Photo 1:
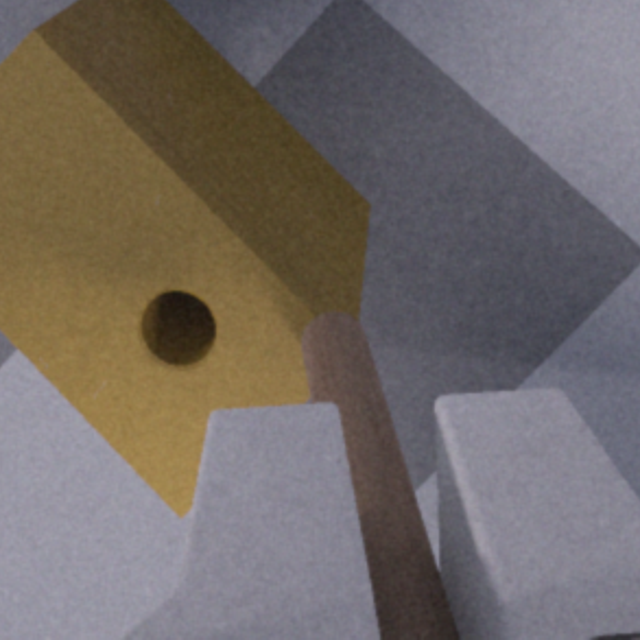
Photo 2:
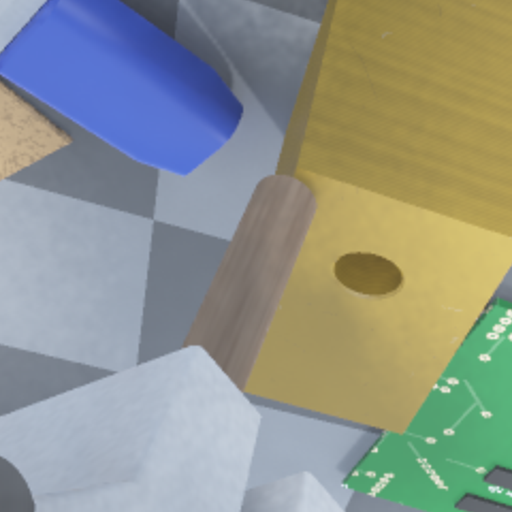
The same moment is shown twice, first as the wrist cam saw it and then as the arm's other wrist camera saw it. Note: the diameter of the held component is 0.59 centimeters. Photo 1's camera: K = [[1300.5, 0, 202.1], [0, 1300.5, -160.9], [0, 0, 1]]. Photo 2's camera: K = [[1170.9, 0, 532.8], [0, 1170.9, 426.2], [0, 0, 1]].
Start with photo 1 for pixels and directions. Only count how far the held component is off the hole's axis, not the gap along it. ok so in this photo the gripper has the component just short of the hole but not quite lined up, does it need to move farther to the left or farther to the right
farther to the left
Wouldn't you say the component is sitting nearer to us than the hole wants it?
Yes
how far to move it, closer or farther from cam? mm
farther, 4.4 mm
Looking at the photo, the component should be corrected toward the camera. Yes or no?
No
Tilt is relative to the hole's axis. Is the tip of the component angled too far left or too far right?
Too far left
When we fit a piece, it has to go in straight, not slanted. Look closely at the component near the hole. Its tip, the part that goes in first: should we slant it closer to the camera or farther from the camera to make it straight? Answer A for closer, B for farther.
A
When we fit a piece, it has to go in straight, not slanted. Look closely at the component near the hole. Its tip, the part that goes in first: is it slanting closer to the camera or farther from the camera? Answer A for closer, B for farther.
B
